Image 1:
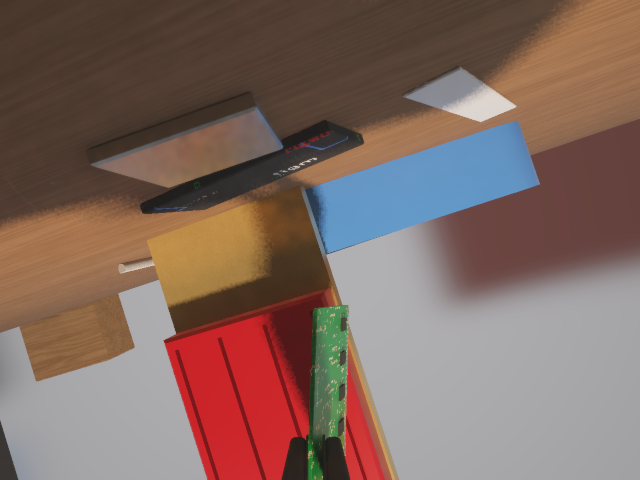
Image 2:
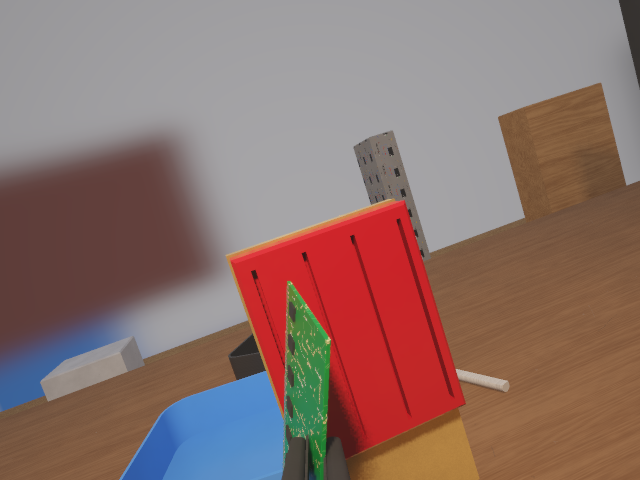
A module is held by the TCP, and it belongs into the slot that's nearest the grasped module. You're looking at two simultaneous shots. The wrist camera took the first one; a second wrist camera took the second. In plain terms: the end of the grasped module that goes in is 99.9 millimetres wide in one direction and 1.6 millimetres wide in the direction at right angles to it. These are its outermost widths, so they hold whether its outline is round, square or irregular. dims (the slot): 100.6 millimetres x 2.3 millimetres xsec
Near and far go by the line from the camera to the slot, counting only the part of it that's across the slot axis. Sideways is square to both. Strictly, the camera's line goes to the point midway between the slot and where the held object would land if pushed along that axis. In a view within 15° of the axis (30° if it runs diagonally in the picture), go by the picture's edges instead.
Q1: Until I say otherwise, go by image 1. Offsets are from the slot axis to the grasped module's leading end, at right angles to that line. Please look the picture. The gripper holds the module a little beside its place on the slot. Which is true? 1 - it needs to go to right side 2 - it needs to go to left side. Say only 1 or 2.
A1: 2
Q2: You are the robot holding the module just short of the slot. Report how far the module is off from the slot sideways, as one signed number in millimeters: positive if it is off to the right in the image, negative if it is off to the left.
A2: +2 mm
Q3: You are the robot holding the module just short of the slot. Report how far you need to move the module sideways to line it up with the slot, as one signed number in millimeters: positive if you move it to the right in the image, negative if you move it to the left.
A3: -2 mm
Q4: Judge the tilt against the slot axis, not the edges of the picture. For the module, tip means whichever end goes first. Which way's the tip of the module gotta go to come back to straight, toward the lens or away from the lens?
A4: Toward
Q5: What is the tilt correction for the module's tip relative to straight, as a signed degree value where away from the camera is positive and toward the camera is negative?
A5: -9°
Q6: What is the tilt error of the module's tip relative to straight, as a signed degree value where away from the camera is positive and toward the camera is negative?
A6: +9°
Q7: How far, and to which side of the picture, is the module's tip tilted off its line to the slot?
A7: 6° to the right
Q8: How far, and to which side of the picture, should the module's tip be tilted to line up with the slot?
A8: 6° to the left
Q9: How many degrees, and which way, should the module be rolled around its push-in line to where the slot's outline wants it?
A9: 18° counterclockwise.
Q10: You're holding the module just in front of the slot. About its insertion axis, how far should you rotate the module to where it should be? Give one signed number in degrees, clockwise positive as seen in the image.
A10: -18°
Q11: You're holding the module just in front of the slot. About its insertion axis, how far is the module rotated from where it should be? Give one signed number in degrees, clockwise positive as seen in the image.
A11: +18°
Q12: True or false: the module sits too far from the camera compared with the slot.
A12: False
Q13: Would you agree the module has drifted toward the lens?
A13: Yes
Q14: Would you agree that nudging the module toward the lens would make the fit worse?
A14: Yes
